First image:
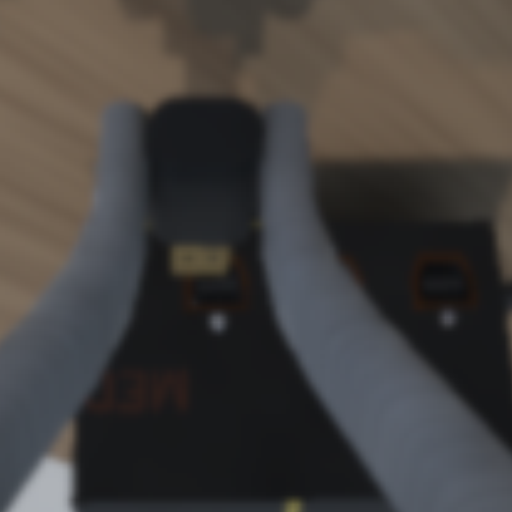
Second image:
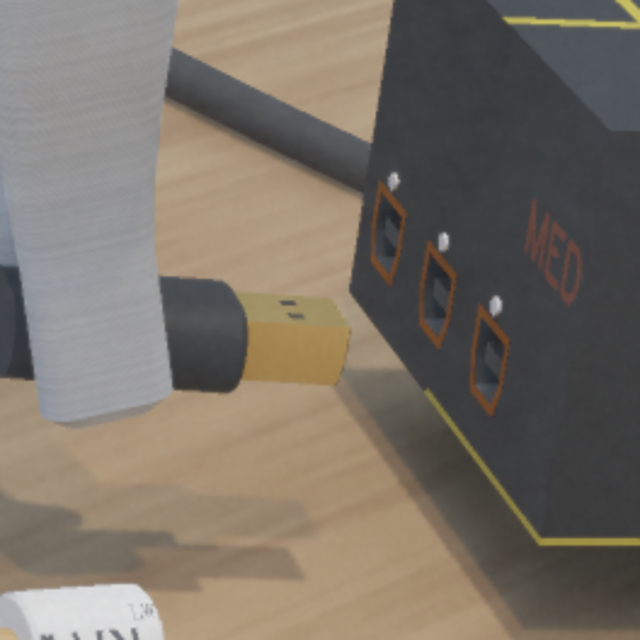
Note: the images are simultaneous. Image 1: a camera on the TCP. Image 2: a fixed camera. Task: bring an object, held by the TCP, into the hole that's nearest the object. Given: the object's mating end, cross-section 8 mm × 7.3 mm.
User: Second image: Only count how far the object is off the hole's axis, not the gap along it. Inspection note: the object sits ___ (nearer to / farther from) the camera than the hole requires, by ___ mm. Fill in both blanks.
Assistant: Nearer to, 4 mm

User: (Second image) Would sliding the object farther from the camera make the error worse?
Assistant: No

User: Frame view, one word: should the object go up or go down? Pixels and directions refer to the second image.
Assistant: down

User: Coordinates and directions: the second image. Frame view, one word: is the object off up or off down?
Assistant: up

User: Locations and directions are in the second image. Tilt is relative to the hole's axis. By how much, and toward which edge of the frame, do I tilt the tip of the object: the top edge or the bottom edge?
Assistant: 3° toward the top edge

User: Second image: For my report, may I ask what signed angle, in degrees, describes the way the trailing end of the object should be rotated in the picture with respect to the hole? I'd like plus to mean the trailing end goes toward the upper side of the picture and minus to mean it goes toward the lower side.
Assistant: -3°
